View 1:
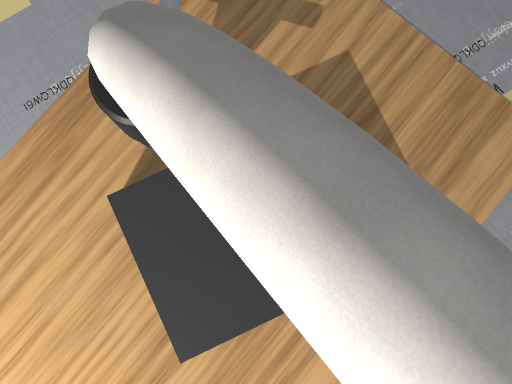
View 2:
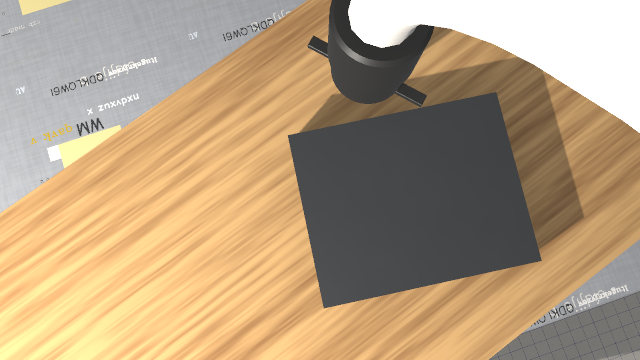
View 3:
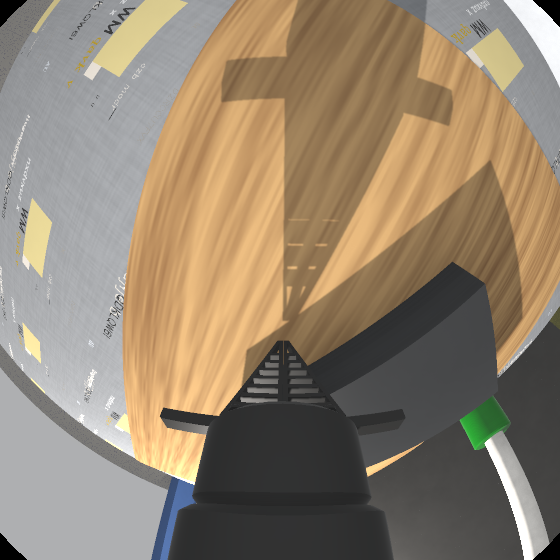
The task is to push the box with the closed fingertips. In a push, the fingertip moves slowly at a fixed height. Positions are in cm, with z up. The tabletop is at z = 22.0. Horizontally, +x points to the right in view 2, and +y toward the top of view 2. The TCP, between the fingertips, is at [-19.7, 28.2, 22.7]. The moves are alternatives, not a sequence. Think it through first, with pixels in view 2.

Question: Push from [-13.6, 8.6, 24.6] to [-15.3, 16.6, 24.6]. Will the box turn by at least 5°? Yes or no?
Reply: Center of mass: [409, 198]
Path: [434, 302] to [413, 212]
Looking along the push, its line passes 0.1 cm left of the center of mass.
That leaves almost no lever to turn it.
Answer: No

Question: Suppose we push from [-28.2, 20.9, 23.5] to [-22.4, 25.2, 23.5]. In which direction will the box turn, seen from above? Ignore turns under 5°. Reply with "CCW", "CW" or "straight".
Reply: Center of mass: [409, 198]
Path: [271, 166] to [333, 121]
Looking along the push, its line passes 10.0 cm left of the center of mass.
Pushing on the left turns it clockwise.
Answer: CW

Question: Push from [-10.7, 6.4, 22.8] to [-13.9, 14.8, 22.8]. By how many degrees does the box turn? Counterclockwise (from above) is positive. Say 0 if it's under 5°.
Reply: Center of mass: [409, 198]
Path: [462, 324] to [424, 232]
Looking along the push, its line passes 0.3 cm right of the center of mass.
That leaves almost no lever to turn it.
Answer: 0

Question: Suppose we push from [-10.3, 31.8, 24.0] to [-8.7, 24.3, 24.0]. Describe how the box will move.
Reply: Center of mass: [409, 198]
Path: [459, 53] to [479, 129]
Looking along the push, its line passes 7.9 cm left of the center of mass.
Pushing on the left turns it clockwise.
Answer: It slides, and turns clockwise by about 10° (seen from above).

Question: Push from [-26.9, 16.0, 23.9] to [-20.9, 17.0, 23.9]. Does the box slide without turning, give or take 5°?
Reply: Center of mass: [409, 198]
Path: [284, 219] to [350, 208]
The line of the push goes through the center of mass.
That leaves almost no lever to turn it.
Answer: Yes
